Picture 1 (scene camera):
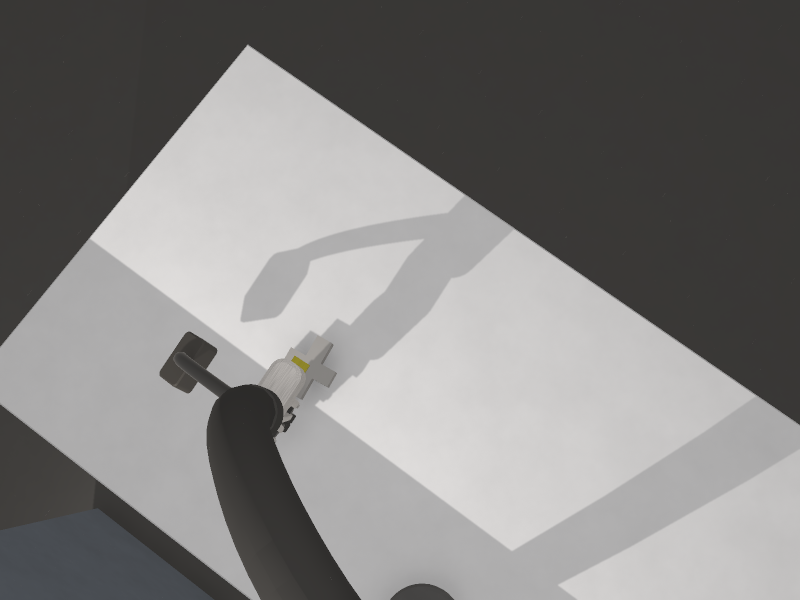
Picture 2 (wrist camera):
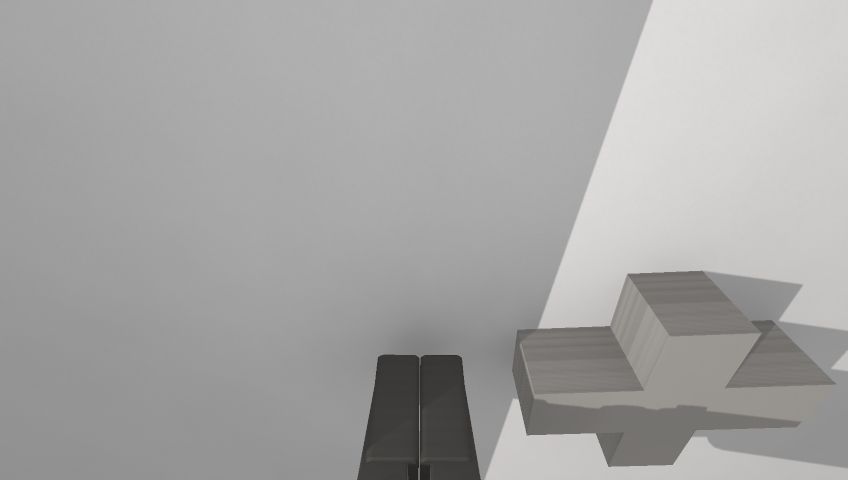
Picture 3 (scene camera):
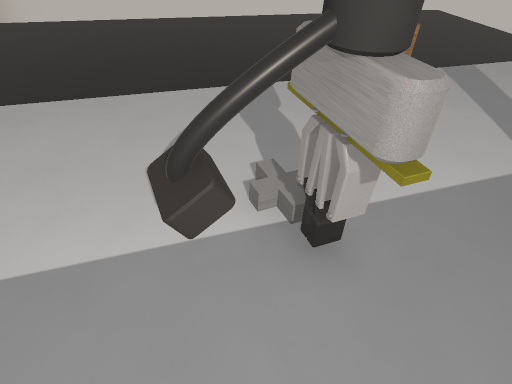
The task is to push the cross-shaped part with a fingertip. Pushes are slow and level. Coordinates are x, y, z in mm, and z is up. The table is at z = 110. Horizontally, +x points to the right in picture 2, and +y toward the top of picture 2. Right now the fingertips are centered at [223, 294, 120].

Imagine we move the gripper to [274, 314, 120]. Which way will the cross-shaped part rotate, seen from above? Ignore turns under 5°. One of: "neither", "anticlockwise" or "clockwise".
clockwise

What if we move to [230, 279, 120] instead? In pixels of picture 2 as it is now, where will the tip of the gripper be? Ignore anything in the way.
[444, 414]
